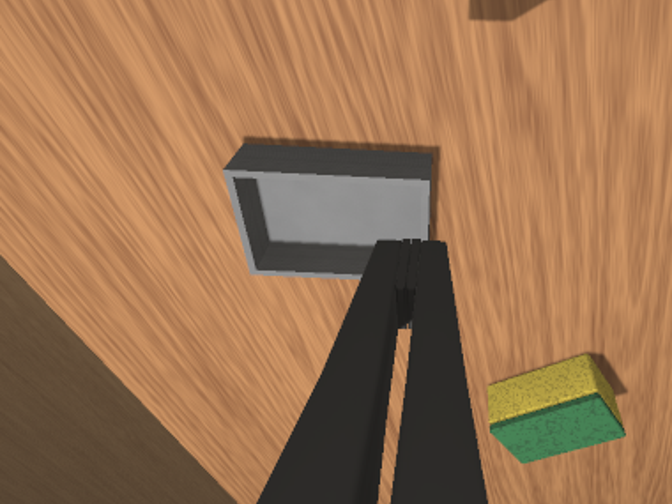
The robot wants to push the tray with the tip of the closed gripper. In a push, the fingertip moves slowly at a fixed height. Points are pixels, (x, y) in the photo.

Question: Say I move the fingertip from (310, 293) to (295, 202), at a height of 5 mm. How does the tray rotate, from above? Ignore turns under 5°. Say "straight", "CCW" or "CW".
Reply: CW
